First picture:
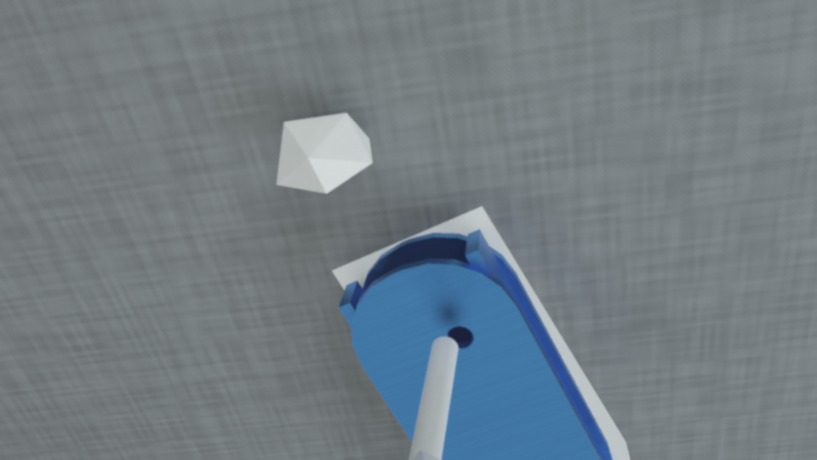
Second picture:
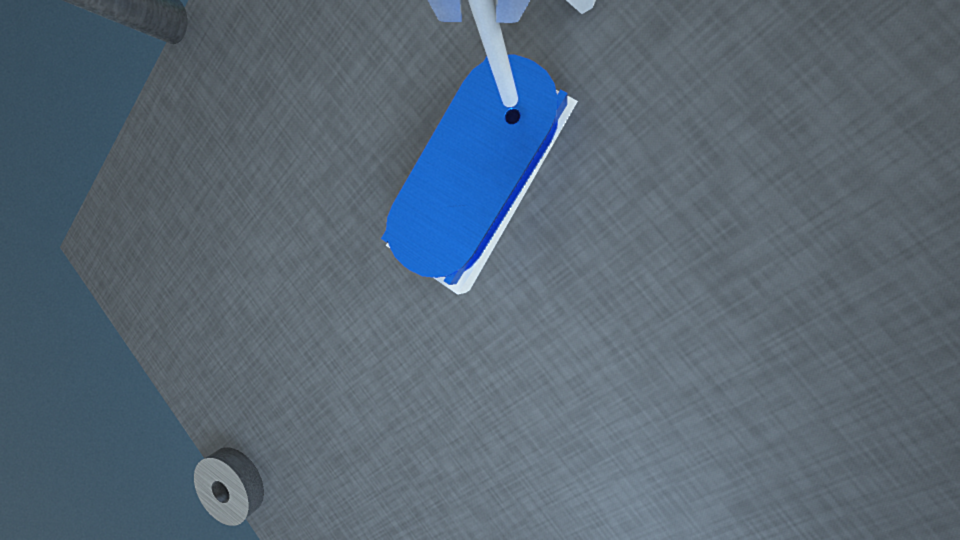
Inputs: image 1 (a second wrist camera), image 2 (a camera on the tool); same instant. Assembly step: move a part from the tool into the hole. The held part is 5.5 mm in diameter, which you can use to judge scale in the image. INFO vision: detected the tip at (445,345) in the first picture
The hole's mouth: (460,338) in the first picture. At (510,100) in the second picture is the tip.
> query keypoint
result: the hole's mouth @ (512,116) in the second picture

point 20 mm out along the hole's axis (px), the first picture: (454,395)
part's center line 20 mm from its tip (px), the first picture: (434,404)
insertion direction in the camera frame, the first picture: [0.11, -0.45, 0.88]
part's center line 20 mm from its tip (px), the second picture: (501,69)
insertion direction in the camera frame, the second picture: [0.23, 0.00, 0.97]
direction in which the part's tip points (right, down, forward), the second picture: [0.22, 0.04, 0.98]
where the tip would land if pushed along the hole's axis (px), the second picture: (512,107)
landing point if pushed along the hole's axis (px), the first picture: (447,330)
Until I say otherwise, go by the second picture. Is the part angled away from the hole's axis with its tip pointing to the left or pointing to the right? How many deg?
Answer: left, 1°
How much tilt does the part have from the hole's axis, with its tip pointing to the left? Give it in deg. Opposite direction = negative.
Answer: 1
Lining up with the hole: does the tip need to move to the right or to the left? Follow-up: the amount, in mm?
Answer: left, 1.2 mm
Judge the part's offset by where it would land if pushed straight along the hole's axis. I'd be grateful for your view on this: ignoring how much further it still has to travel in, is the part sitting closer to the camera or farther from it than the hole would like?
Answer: farther
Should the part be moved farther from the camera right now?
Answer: No
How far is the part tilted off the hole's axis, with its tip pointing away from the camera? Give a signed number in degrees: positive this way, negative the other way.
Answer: -2
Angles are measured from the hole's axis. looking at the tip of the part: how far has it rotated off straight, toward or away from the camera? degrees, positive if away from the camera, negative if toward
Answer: -2°
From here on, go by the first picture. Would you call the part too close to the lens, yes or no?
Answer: Yes
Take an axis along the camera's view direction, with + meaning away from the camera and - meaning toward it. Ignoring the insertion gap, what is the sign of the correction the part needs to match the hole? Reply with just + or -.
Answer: +
